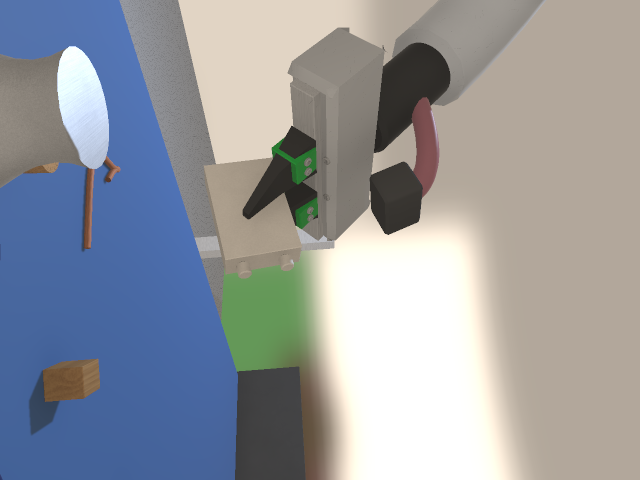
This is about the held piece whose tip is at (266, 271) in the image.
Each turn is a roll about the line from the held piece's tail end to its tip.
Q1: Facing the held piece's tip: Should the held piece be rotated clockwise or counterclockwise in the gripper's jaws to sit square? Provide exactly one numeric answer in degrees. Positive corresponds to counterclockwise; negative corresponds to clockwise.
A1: 9
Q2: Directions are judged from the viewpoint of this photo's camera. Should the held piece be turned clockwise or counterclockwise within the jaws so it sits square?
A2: Counterclockwise
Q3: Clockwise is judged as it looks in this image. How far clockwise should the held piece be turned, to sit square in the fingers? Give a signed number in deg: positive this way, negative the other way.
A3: -9
